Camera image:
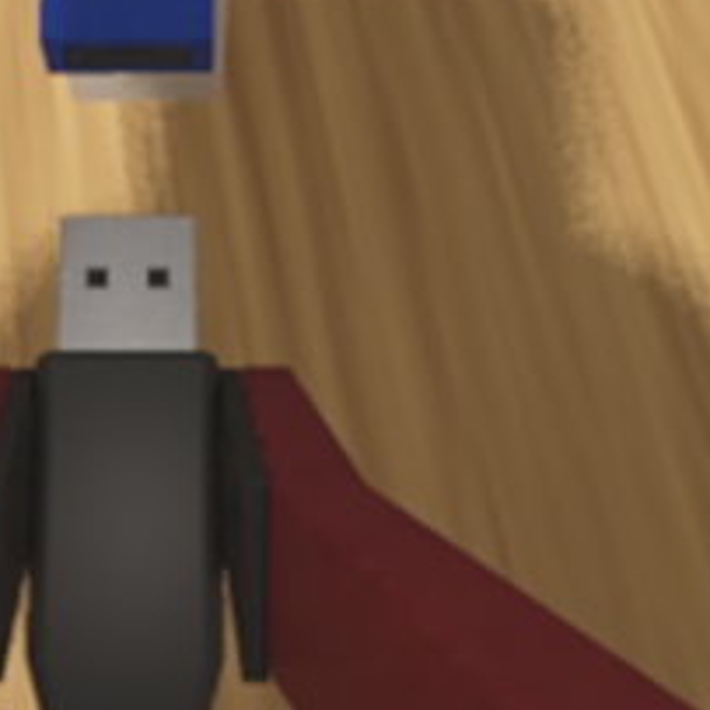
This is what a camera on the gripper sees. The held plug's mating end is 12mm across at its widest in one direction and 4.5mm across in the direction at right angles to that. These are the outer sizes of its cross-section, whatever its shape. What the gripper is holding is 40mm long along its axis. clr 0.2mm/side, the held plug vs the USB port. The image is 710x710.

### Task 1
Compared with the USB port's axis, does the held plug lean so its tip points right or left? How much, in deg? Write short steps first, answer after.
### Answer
Tip at (128, 220)
30 mm back along its center line: (125, 592)
If it were straight, that would be at (126, 592)
The difference has a component of 0.6 px left
At about 12.58 px/mm, that's 0.6 / 12.58 = 0.0 mm
Its tail end leans asin(0.0 / 30) = 0° that way
Answer: 0 deg
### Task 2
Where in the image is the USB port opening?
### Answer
(128, 57)
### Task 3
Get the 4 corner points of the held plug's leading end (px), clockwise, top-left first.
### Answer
(60, 214), (195, 214), (193, 227), (63, 227)
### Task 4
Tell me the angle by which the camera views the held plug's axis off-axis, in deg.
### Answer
75 deg
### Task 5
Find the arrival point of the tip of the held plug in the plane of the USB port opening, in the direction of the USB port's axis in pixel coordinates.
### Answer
(128, 69)
